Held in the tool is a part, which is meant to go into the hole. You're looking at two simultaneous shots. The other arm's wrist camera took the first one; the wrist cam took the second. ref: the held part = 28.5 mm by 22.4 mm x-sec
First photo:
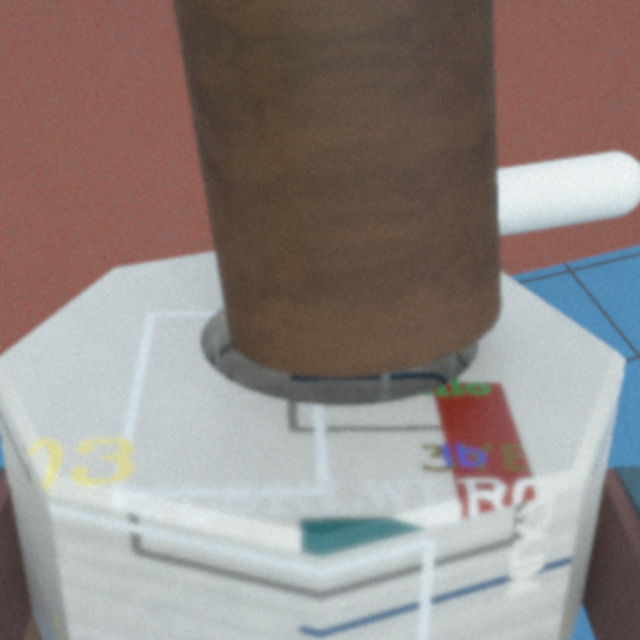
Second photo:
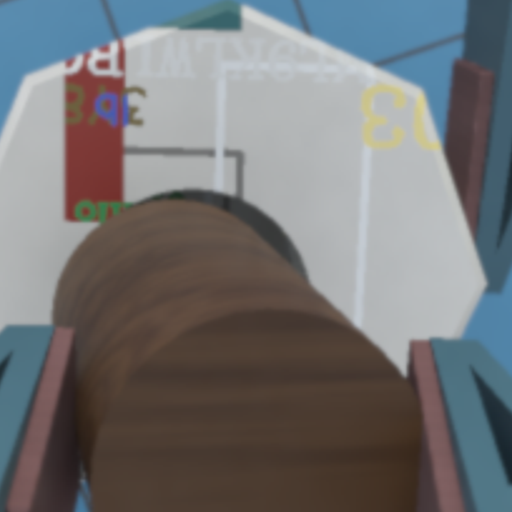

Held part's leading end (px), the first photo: [363, 314]
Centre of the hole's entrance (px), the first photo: [339, 336]
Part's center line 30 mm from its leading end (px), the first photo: [333, 7]
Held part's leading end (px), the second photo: [171, 318]
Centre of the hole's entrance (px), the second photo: [192, 309]
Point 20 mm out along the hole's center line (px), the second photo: [199, 344]
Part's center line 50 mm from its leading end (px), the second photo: [251, 454]
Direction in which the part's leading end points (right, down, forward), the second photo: [-0.19, -0.28, 0.94]
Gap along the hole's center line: 2 mm
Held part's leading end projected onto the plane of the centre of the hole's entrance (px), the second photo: [171, 314]
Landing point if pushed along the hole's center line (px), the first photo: [362, 333]
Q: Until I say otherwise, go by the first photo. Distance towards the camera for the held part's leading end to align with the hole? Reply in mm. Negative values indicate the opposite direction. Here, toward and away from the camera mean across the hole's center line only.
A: 1
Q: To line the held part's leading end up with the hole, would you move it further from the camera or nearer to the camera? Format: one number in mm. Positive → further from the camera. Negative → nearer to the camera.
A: -1
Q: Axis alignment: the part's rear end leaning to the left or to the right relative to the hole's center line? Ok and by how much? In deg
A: Left, 7°
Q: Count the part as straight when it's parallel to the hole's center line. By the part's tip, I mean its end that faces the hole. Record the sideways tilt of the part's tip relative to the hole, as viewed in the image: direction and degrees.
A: Right, 7°
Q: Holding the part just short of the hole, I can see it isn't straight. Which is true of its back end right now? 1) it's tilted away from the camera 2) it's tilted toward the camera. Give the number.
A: 1
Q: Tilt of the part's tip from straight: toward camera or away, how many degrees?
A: Toward, 2°
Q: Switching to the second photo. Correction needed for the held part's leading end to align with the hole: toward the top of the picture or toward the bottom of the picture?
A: Up
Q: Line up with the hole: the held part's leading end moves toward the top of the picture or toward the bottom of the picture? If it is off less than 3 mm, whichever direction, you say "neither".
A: neither
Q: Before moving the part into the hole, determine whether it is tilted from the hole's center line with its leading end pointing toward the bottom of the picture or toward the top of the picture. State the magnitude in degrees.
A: Up, 2°
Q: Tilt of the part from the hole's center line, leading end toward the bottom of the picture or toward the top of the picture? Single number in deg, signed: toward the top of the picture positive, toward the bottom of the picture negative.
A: 2
